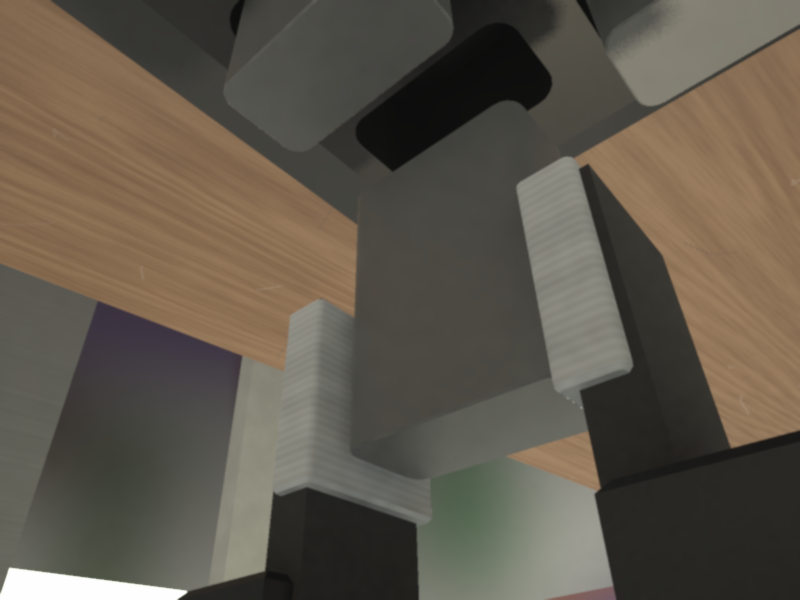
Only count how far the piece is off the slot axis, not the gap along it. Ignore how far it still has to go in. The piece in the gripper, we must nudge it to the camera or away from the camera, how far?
Away from the camera, 0.9 mm.

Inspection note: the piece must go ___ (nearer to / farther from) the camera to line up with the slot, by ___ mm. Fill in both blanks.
Farther from, 0.9 mm

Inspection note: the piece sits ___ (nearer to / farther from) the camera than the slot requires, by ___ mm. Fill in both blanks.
Nearer to, 0.9 mm
